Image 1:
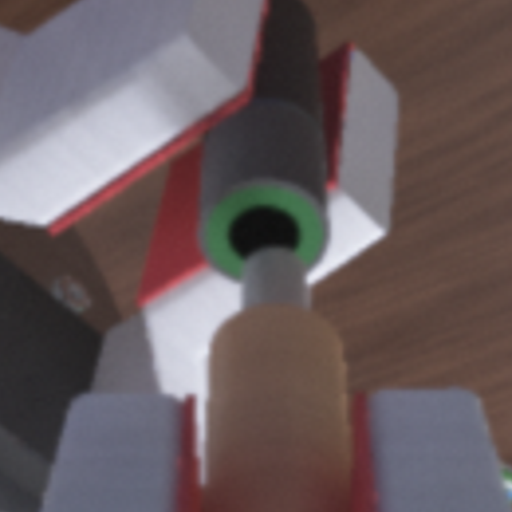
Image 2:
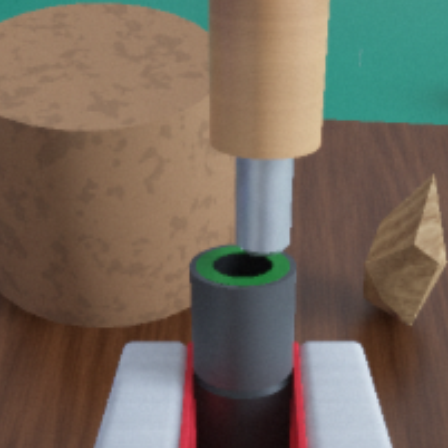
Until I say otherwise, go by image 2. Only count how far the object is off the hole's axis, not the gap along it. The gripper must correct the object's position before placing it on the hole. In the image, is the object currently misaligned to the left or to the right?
To the right
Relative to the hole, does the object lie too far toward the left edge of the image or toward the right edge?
It lies too far toward the right edge.
